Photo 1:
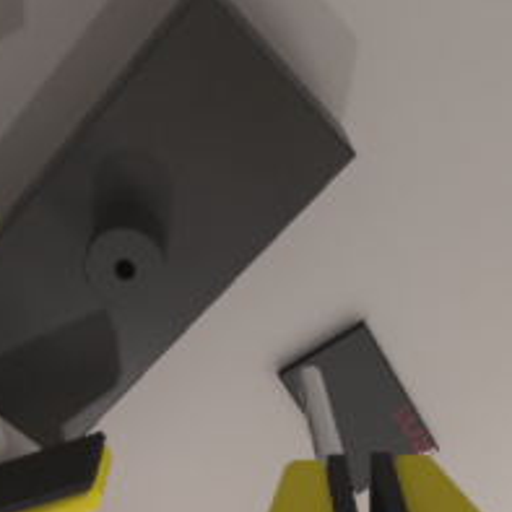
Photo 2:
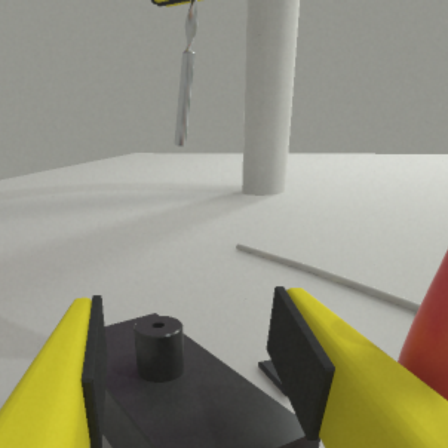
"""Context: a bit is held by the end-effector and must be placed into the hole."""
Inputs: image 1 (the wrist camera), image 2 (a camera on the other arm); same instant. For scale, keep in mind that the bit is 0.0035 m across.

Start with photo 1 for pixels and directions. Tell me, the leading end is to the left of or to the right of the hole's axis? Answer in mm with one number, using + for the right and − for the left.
27.9

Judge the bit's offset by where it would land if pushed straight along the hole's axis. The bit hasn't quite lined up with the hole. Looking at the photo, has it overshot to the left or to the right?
It has overshot to the right.

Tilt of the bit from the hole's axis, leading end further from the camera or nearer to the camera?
nearer

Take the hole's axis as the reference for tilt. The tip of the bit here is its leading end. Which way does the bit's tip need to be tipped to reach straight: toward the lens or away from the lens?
Away from the lens, by 7°.
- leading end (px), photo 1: (308, 376)
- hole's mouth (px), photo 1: (124, 269)
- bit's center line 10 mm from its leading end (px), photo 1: (318, 416)
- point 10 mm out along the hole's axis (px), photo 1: (121, 290)
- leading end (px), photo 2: (180, 145)
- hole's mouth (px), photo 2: (158, 325)
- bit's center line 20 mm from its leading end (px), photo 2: (187, 64)
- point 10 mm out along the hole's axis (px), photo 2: (156, 292)
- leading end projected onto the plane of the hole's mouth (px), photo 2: (183, 289)
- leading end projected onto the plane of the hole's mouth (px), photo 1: (286, 268)

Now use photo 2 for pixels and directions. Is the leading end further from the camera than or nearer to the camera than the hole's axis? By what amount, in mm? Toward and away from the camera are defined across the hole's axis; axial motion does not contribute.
further, 26.6 mm

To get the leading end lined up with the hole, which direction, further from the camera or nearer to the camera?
nearer
